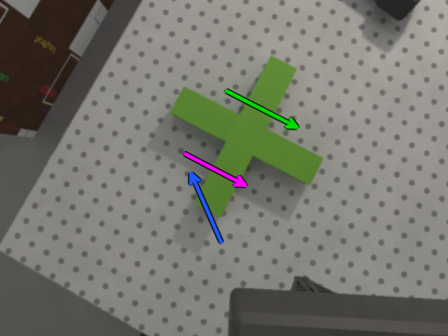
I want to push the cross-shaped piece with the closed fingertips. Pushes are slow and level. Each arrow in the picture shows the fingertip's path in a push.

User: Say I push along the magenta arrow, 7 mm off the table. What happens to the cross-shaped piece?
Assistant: It slides, and turns counterclockwise by about 30° (seen from above).
